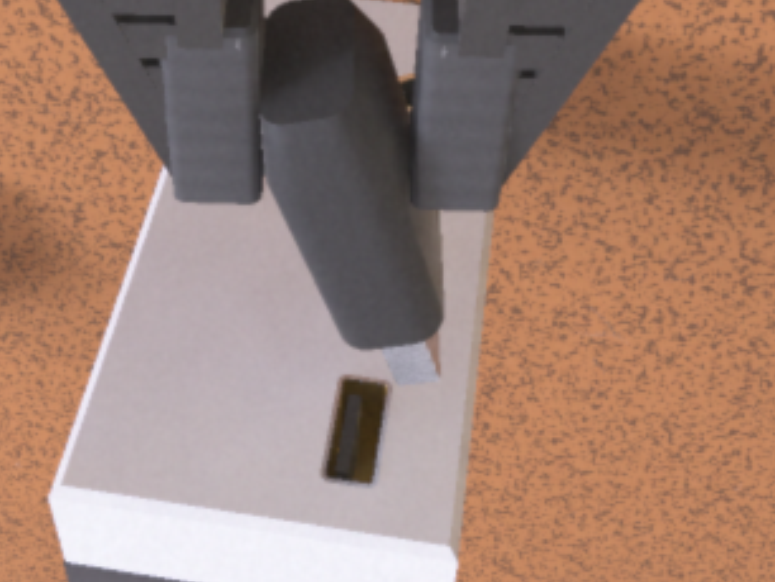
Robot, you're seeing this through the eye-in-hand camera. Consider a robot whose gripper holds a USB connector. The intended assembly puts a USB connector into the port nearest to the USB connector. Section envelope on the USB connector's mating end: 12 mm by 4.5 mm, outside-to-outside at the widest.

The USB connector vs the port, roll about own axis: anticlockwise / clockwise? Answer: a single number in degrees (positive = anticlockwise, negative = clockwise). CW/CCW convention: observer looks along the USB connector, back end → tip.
8

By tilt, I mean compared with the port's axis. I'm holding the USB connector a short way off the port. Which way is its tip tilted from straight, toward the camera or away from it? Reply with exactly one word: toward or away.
away

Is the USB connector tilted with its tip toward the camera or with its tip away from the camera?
It's tilted 6° with its tip away from the camera.

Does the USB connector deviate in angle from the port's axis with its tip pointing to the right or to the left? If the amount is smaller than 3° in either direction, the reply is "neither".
right

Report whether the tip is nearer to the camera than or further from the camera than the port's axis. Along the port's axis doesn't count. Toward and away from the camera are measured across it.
further

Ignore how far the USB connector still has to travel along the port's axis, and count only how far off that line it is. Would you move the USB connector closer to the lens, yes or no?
Yes

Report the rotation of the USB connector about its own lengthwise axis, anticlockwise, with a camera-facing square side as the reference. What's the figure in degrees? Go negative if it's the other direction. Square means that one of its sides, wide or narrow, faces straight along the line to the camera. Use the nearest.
-17

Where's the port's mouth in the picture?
[357, 429]

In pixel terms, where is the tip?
[417, 333]

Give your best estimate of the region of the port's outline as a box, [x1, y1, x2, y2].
[324, 377, 388, 485]

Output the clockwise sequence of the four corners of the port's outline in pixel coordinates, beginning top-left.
[342, 377], [388, 384], [372, 485], [324, 477]

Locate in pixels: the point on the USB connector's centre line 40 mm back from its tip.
[313, 72]

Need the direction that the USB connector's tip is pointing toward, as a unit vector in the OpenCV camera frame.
[0.26, 0.61, 0.75]

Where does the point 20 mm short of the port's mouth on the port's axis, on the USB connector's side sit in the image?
[364, 313]

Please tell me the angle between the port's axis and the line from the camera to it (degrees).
33°

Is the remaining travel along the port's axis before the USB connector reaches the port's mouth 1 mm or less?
no

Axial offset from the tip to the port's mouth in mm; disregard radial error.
9.7 mm

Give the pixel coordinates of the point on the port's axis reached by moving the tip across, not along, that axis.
[360, 376]

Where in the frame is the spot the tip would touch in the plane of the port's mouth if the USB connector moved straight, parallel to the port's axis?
[411, 387]
